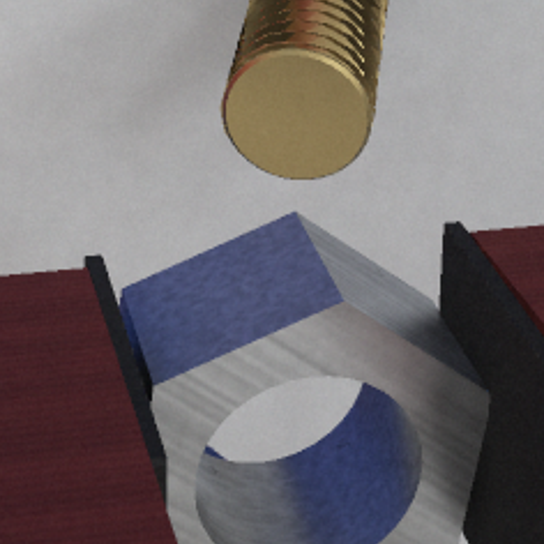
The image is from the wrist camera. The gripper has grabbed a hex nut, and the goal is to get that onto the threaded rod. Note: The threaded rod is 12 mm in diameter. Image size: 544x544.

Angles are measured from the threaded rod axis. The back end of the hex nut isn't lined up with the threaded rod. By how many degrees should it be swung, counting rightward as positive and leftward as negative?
-20.1°
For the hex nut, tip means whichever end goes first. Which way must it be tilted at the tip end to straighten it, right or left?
right
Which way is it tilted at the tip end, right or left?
left
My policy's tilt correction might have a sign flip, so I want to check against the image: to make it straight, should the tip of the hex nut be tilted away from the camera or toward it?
The tip should be tilted toward the camera.
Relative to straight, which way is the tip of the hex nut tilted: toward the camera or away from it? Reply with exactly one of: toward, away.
away
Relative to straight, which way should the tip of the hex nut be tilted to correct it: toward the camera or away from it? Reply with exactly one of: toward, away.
toward
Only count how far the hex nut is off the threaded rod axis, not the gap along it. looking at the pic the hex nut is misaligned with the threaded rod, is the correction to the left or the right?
to the left
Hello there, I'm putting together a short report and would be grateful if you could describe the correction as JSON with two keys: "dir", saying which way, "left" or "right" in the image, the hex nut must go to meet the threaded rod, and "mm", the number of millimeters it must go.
{"dir": "left", "mm": 1.1}
